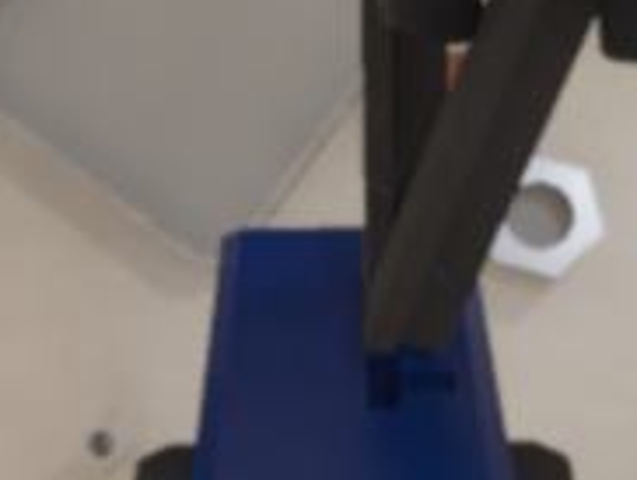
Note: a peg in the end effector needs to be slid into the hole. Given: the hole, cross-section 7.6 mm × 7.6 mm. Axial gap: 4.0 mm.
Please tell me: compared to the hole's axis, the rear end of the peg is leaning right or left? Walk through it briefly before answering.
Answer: Leading end at (403, 335)
20 mm back along its center line: (488, 137)
If it were straight, that would be at (404, 128)
The difference has a component of 84.3 px right
At about 12.81 px/mm, that's 84.3 / 12.81 = 6.6 mm
Its rear end leans asin(6.6 / 20) = 19° that way, so its leading end points left
Answer: right
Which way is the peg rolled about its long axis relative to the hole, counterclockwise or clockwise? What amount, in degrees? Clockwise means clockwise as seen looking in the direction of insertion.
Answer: 3 deg clockwise
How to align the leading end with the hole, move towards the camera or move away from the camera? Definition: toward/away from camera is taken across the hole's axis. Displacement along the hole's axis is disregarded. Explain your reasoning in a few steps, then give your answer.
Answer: Leading end at (403, 335), hole at (410, 381)
Gap along the axis ≈ 4.0 mm
Pushed straight in, it lands at (403, 372)
Its miss has a component of 8.8 px away from the camera
Scale that way ≈ 7.05 px/mm
Offset = 8.8 / 7.05 = 1.2 mm
Answer: towards
